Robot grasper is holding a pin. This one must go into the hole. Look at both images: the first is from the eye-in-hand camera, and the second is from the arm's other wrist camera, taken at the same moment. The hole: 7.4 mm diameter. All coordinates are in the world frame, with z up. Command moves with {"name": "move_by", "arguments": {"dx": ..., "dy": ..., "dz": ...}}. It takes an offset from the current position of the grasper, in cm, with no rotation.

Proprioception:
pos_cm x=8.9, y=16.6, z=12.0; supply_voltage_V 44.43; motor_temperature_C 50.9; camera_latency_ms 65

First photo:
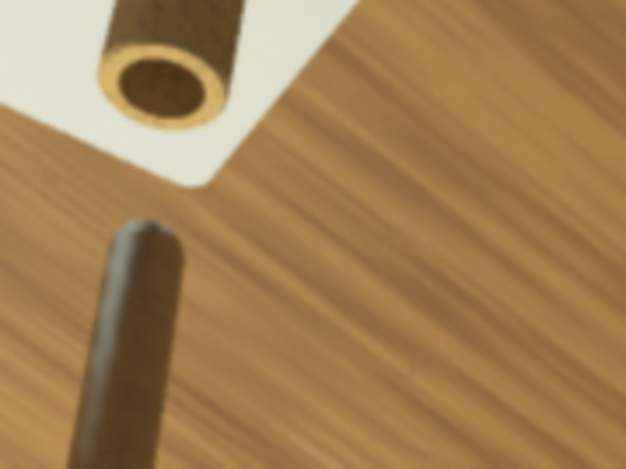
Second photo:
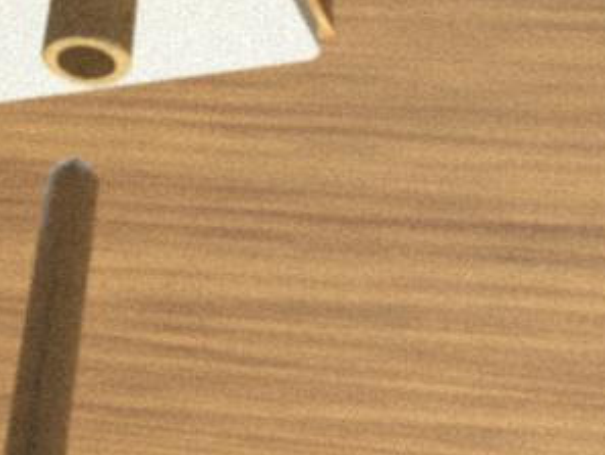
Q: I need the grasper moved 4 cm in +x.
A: {"name": "move_by", "arguments": {"dx": 4.0, "dy": 0.0, "dz": 0.0}}
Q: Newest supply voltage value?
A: 44.43 V
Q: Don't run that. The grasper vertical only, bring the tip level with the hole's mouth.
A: {"name": "move_by", "arguments": {"dx": 0.0, "dy": 0.0, "dz": -1.4}}
